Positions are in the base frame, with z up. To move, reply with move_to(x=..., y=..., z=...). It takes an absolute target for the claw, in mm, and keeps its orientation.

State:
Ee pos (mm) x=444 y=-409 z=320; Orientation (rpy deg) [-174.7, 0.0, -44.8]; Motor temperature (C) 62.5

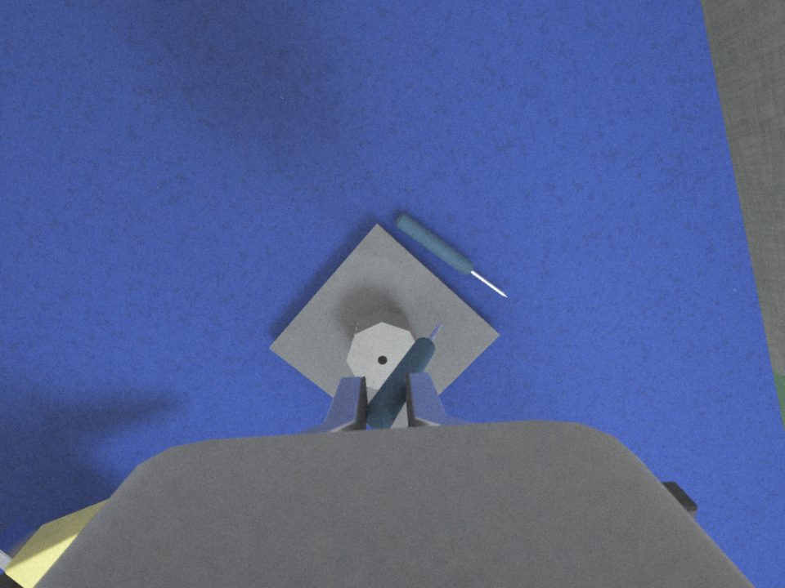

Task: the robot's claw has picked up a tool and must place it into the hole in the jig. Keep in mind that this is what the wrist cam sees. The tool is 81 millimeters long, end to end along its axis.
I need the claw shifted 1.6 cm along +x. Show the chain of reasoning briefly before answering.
Now at x=444 y=-409 z=320
Move by x=16 y=0 z=0
x: 444 + 16 = 460
y: -409 + 0 = -409
z: 320 + 0 = 320
Answer: move_to(x=460, y=-409, z=320)
